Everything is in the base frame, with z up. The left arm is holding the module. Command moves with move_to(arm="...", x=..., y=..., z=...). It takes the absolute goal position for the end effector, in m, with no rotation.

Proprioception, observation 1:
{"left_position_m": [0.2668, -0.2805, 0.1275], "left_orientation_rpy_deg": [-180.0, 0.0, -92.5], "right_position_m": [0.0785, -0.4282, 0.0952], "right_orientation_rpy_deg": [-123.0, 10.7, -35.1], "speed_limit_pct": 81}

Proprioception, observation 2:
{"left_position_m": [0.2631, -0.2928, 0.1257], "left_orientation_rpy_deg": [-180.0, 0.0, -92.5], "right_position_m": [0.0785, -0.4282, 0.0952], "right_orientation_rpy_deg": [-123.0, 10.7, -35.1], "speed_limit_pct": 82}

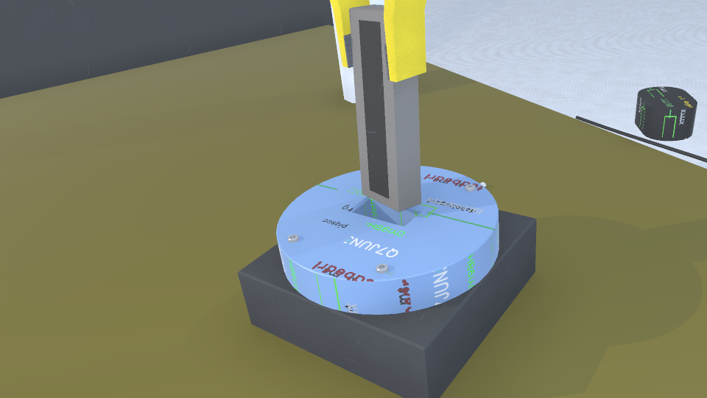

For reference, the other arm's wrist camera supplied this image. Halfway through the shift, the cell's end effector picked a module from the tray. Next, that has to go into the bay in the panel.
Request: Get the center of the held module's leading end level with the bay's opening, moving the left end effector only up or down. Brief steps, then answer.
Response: Now at [0.2631, -0.2928, 0.1257]
Move by [0.0000, 0.0000, -0.0033]
x: 0.2631 + 0.0000 = 0.2631
y: -0.2928 + 0.0000 = -0.2928
z: 0.1257 - 0.0033 = 0.1224
So: move_to(arm="left", x=0.2631, y=-0.2928, z=0.1224)

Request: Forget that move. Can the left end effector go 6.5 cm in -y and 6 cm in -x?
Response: move_to(arm="left", x=0.2031, y=-0.3578, z=0.1257)

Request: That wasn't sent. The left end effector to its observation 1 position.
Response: move_to(arm="left", x=0.2668, y=-0.2805, z=0.1275)

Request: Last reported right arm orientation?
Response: [-123.0, 10.7, -35.1]
